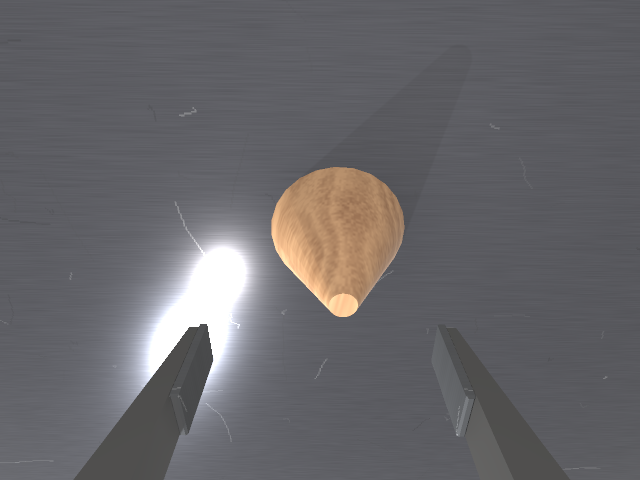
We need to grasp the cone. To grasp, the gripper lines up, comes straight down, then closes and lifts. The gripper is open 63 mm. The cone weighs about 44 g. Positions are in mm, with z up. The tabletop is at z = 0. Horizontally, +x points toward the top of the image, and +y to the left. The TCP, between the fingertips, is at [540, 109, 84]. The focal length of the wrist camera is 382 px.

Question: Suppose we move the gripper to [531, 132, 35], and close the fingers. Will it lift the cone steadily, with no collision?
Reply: No.
